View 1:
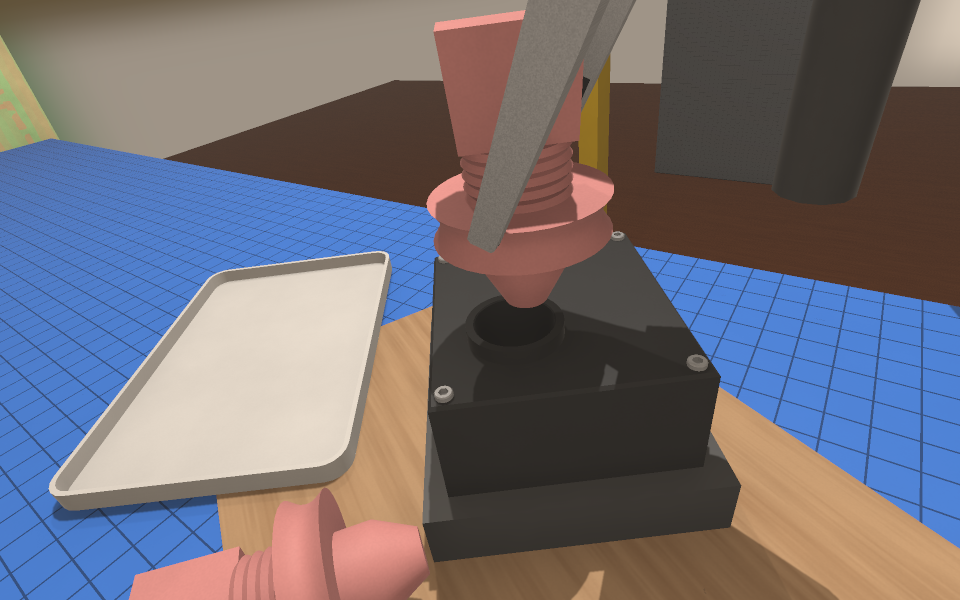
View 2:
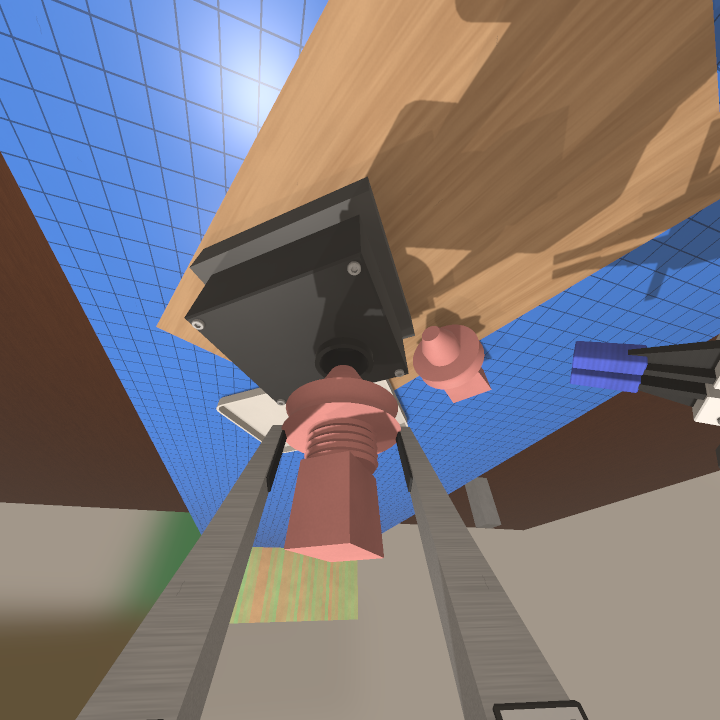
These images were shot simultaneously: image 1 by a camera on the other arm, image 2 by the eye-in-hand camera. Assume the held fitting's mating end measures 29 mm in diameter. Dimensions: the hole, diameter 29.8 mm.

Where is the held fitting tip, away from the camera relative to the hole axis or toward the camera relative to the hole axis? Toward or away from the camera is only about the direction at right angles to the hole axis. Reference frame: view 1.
Toward

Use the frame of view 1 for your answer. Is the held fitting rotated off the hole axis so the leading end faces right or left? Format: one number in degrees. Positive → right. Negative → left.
0.0
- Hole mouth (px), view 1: (514, 320)
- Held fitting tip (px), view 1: (526, 295)
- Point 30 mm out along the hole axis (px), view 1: (507, 248)
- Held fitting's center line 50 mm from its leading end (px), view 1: (515, 157)
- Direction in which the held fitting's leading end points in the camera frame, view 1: [0.12, 0.83, 0.55]
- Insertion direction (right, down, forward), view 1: [0.12, 0.83, 0.55]
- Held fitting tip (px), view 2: (343, 373)
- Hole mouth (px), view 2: (344, 365)
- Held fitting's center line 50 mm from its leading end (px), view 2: (341, 456)
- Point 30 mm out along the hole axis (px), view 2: (343, 405)
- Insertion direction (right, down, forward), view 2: [-0.02, -0.74, 0.67]
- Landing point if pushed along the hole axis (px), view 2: (343, 359)
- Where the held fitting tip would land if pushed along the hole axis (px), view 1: (528, 321)

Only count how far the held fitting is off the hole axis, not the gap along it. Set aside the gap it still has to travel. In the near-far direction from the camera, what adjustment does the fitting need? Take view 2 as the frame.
Move it farther from the camera.

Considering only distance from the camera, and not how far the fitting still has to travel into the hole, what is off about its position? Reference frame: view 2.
It is too close to the camera
